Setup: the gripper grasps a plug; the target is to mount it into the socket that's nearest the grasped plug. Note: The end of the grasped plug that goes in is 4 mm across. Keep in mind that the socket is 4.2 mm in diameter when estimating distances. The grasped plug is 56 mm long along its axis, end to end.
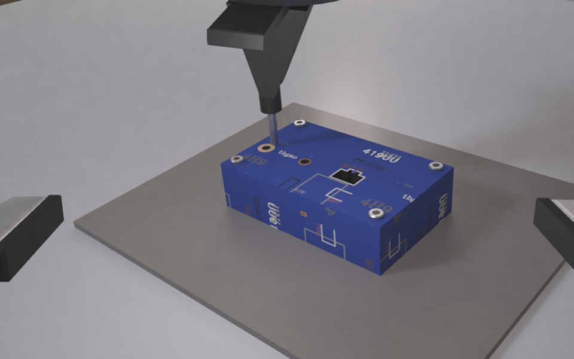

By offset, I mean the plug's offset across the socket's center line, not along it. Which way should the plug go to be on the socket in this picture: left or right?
left
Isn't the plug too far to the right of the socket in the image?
Yes
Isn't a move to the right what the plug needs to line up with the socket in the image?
No
